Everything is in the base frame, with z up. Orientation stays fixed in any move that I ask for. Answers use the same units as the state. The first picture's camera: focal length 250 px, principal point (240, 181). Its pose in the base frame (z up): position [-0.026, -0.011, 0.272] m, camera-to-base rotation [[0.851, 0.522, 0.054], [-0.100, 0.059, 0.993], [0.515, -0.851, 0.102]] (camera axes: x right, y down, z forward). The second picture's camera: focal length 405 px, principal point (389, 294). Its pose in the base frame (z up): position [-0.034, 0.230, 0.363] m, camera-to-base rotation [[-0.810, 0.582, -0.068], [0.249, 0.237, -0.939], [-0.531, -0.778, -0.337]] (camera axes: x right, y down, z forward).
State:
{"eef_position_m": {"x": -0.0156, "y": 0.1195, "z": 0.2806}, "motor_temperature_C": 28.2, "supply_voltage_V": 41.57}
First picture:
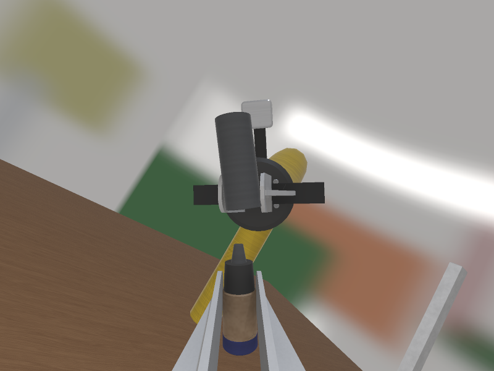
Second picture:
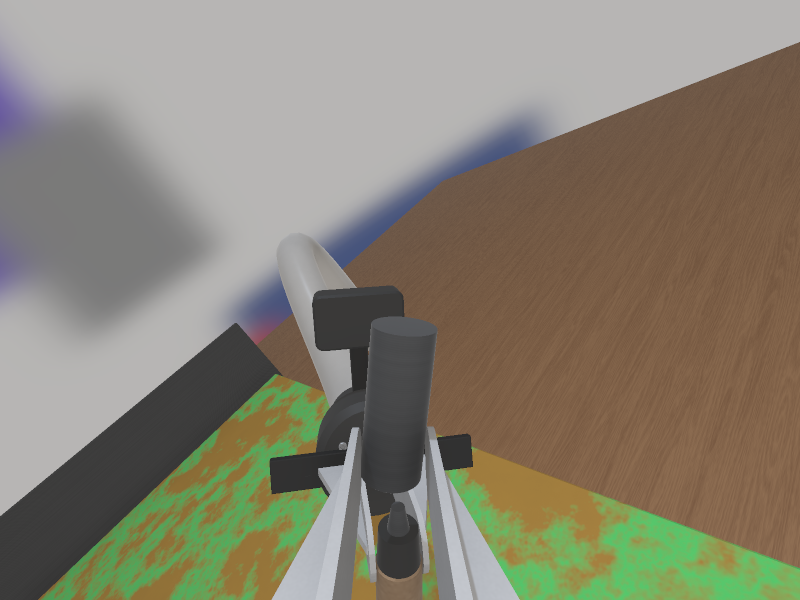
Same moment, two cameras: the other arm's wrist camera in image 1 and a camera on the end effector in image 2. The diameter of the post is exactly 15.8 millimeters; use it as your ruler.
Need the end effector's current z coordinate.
0.2806
